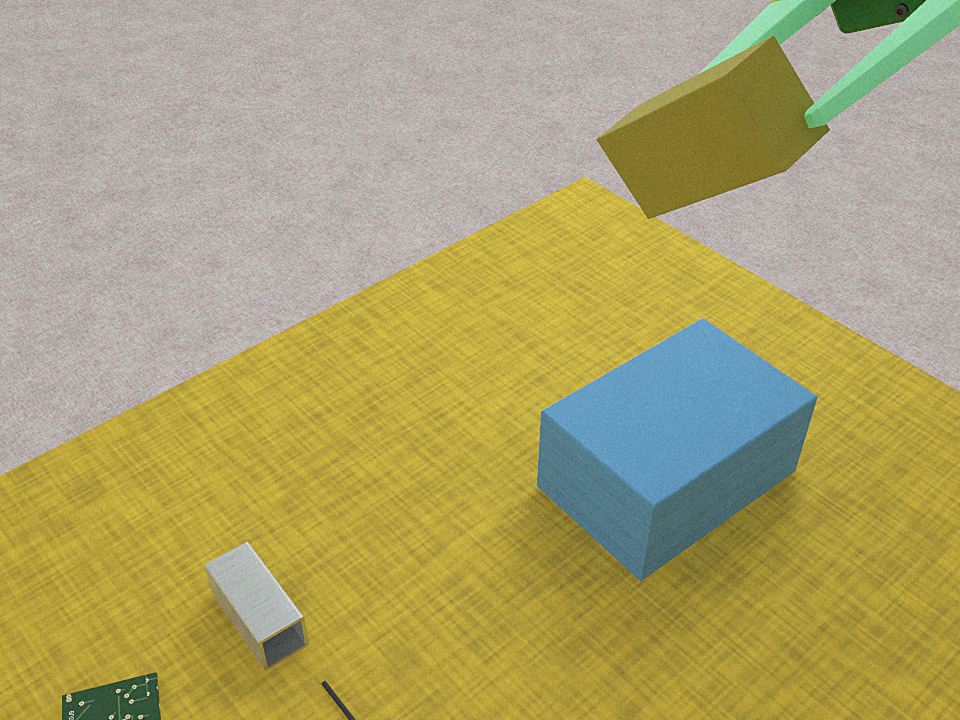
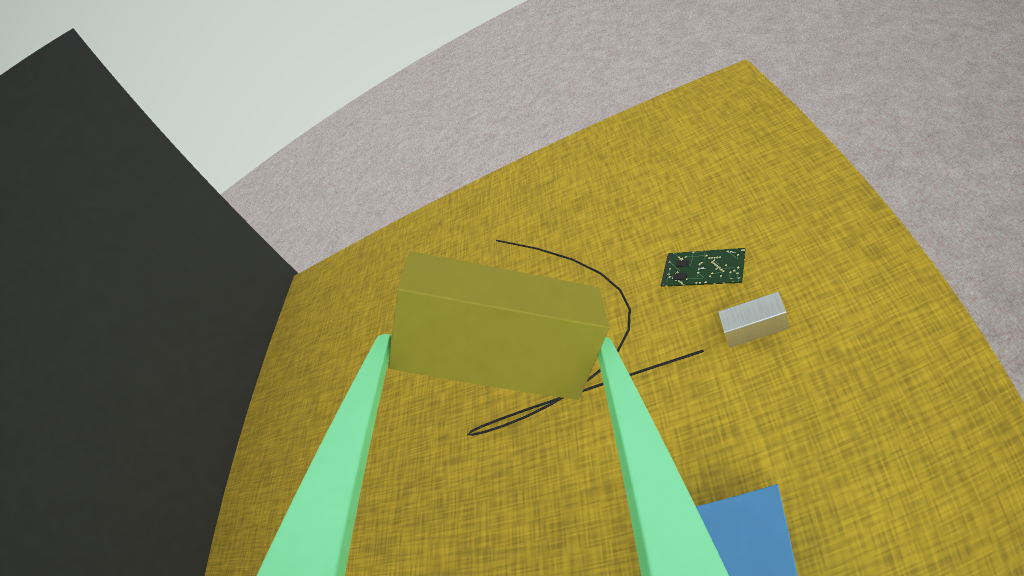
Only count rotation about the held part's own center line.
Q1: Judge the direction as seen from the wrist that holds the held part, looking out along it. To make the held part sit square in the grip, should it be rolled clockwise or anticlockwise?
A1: anticlockwise
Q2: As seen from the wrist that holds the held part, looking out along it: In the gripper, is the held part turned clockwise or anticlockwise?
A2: clockwise
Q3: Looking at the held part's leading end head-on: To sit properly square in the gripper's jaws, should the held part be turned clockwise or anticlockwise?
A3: clockwise
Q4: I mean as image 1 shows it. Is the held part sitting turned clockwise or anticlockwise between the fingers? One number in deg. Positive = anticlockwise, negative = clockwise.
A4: 12
